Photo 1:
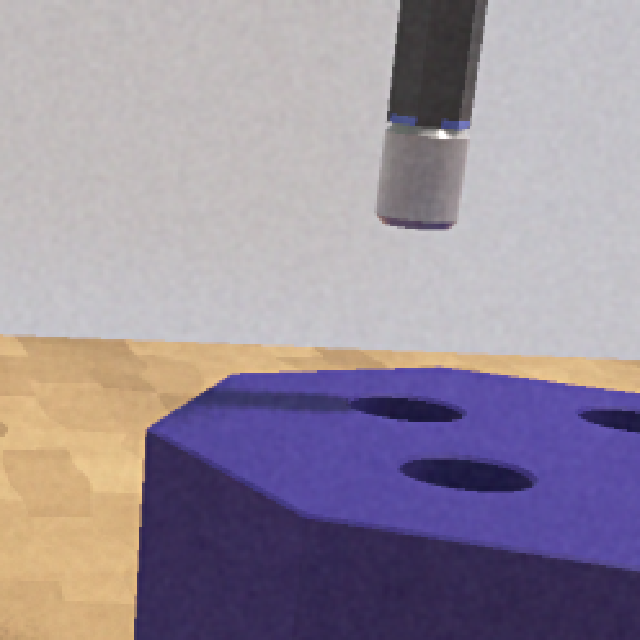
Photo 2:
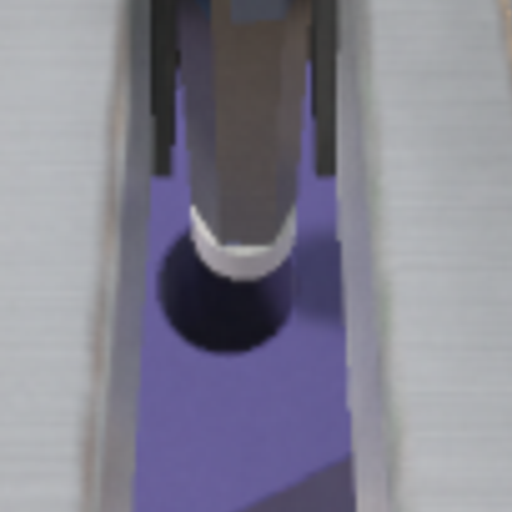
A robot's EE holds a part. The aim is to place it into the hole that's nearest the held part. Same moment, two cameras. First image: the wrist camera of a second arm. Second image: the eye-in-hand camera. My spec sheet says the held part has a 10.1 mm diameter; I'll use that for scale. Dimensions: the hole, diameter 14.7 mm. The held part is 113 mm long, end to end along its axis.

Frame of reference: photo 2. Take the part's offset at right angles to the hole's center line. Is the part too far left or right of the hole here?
right

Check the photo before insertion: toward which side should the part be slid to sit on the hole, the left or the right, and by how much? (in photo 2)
The left, 1.7 mm
